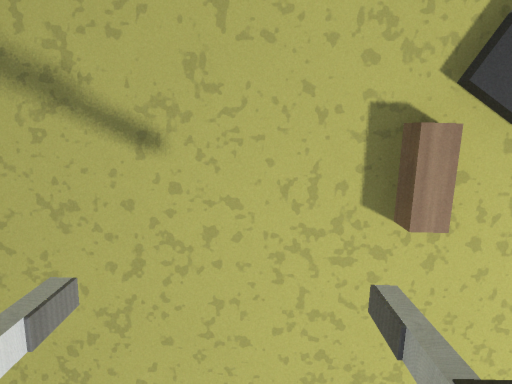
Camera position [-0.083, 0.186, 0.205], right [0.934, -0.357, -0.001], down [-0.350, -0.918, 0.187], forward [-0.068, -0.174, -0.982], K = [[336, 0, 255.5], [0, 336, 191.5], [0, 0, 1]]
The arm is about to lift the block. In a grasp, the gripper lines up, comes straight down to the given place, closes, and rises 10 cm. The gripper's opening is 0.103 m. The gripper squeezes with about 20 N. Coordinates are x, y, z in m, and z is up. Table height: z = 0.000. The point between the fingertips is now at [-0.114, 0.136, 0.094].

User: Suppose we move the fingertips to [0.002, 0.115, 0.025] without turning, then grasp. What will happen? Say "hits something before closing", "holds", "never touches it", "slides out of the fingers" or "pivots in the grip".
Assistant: never touches it

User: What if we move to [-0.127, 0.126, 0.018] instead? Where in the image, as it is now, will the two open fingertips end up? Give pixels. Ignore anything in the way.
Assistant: [133, 249] and [309, 253]

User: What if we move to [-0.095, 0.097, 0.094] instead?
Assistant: [173, 364] and [450, 371]

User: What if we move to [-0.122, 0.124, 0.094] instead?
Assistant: [72, 325] and [356, 331]

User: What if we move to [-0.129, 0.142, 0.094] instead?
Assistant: [33, 289] and [324, 296]
